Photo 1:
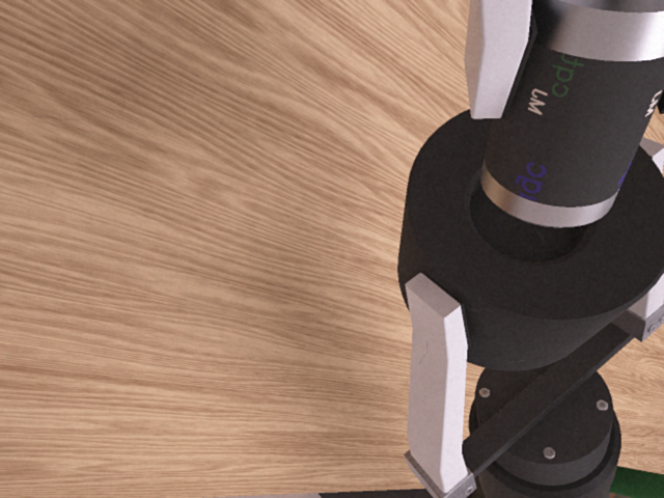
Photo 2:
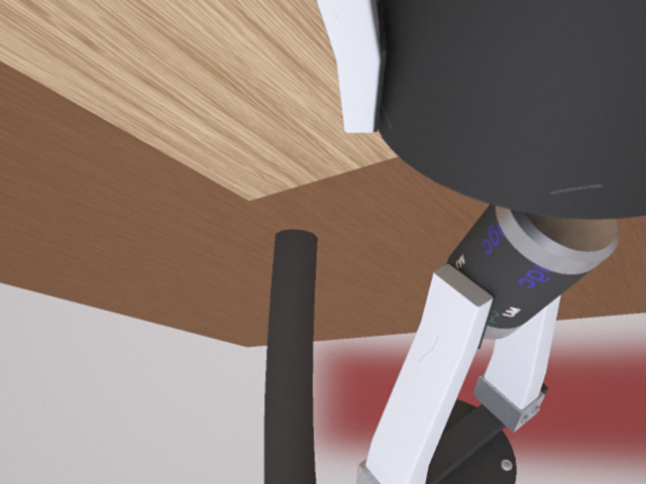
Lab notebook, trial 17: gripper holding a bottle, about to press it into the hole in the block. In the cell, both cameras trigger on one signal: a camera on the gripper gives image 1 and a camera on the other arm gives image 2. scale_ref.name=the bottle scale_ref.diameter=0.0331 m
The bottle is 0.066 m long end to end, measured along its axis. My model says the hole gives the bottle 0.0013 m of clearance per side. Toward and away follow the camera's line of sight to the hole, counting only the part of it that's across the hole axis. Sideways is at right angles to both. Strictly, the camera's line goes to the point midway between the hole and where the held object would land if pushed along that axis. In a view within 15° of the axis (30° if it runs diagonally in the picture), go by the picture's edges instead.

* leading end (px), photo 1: (543, 190)
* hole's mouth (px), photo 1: (529, 206)
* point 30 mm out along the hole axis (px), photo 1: (561, 147)
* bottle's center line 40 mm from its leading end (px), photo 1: (591, 41)
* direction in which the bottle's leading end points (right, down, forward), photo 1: [0.02, 0.72, 0.70]
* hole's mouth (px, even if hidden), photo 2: (554, 122)
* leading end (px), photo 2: (567, 206)
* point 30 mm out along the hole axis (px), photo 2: (526, 217)
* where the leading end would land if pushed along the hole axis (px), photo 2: (594, 131)
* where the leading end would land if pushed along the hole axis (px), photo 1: (521, 230)
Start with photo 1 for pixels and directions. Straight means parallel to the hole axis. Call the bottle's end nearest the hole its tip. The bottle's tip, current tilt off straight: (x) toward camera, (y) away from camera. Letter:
x
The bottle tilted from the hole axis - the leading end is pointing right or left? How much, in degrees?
right, 9 deg
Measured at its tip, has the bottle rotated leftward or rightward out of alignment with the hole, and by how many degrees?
Rightward, 9°
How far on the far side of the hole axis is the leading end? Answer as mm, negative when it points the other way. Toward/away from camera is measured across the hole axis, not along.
-9.1
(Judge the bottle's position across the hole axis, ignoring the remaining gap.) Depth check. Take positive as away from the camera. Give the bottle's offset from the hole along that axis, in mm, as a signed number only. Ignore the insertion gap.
-9.1
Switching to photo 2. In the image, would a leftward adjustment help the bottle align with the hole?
Yes
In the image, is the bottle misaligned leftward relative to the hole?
No
